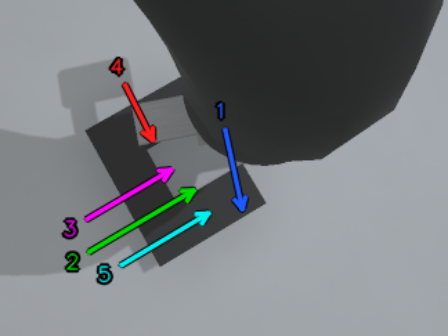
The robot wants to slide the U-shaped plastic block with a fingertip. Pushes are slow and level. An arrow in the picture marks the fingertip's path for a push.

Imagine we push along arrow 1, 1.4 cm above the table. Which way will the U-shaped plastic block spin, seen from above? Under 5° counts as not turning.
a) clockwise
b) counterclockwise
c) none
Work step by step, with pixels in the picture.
The push goes from (225, 129) to (242, 209).
In the picture, it goes mostly down.
The center of mass is at (167, 171).
The push's line passes right of the center of mass.
Pushing down, right of the center of mass, turns it clockwise.
Answer: a
